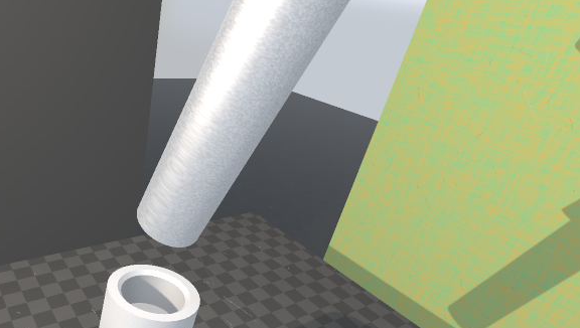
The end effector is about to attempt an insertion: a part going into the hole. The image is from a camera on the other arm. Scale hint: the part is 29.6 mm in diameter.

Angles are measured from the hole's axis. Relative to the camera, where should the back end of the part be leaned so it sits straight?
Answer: Away from the camera
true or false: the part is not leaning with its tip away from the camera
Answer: false
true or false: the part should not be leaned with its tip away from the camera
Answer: true
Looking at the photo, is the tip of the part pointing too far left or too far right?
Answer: It's pointing too far left.
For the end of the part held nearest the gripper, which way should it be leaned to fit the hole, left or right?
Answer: left
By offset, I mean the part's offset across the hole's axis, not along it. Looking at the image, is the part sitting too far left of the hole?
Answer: Yes
